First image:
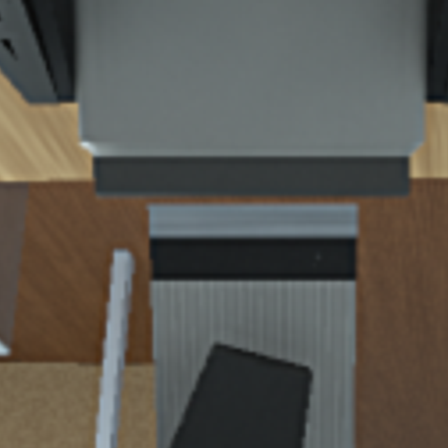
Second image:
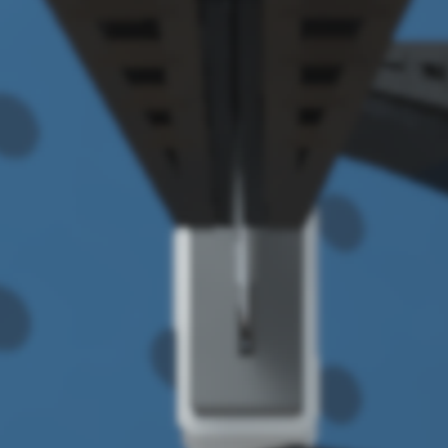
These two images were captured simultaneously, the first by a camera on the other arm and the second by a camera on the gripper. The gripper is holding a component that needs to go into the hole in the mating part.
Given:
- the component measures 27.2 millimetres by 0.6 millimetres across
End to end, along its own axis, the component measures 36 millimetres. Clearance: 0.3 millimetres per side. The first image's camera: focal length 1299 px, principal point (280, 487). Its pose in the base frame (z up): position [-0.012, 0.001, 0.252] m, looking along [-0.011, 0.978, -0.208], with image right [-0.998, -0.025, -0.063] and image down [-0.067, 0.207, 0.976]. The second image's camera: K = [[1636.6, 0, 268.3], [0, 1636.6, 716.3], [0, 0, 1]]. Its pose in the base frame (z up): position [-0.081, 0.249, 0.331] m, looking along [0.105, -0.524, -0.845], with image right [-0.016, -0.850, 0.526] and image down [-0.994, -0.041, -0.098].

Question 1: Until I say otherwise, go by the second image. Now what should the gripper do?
It's lined up and straight, so slide it straight in.
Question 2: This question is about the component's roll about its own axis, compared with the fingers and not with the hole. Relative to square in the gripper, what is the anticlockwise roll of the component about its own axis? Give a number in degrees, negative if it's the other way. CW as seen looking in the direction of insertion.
0
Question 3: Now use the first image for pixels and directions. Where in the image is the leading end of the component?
(253, 204)
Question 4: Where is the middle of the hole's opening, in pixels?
(253, 190)
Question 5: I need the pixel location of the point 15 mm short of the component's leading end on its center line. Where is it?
(254, 317)
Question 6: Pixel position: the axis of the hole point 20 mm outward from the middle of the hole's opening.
(254, 341)
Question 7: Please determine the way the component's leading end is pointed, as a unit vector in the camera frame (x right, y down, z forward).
[0.00, -0.94, -0.35]
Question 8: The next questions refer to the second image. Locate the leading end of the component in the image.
(245, 227)
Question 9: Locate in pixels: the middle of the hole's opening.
(245, 233)
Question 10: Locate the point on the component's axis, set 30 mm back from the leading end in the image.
(238, 118)
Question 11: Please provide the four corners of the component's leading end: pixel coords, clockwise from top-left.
(242, 111), (247, 111), (248, 344), (243, 344)
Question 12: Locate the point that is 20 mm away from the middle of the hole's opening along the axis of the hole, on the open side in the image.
(241, 166)
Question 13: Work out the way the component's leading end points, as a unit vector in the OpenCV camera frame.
[0.01, 0.04, 1.00]
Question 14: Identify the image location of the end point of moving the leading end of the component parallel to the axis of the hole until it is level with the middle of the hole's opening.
(245, 233)
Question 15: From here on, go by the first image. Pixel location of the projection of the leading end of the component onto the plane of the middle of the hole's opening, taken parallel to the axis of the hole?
(253, 190)
